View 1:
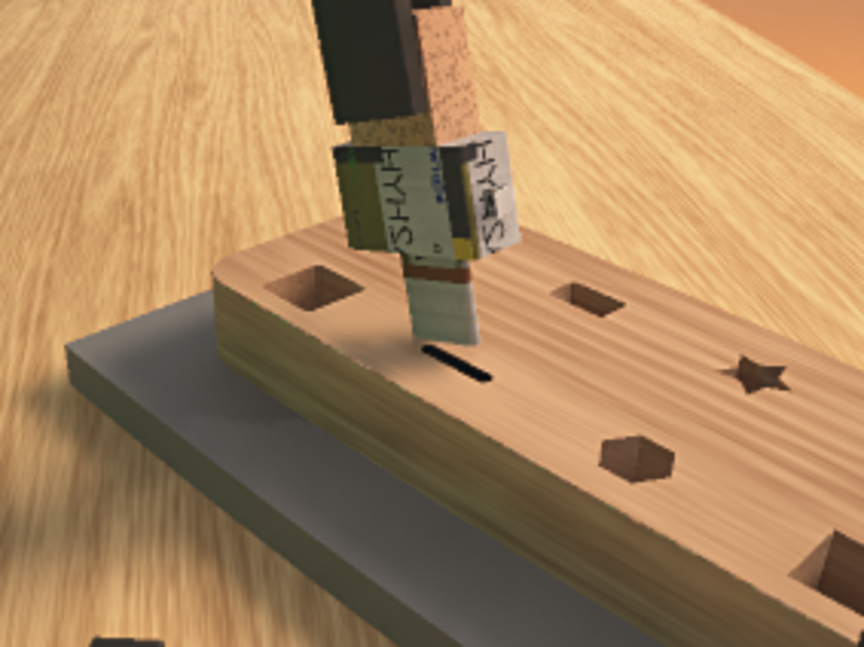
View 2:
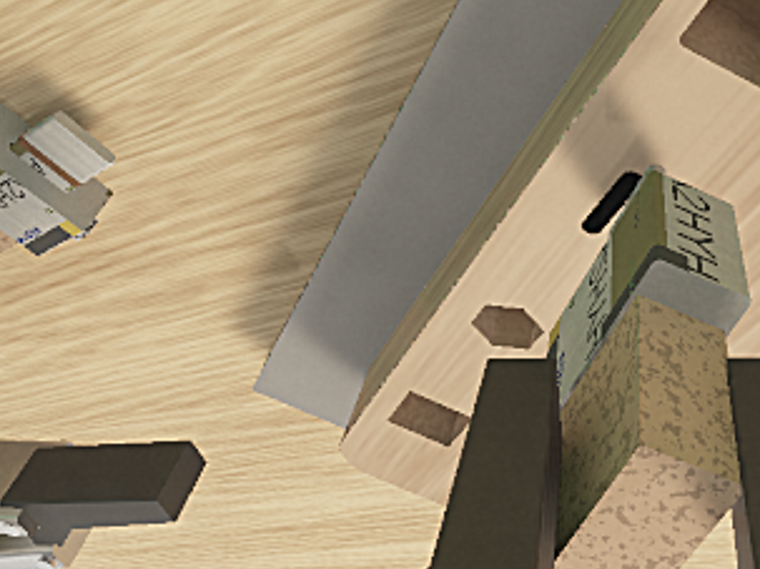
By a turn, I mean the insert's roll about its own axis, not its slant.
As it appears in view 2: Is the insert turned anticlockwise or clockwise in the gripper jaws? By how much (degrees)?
29° clockwise
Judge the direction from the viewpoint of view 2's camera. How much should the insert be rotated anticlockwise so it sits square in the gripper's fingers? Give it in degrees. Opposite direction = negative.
29
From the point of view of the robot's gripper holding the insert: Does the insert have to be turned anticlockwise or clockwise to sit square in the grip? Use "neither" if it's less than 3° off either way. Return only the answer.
Anticlockwise
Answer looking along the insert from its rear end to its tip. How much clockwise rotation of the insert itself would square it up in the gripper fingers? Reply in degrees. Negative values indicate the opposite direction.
-29
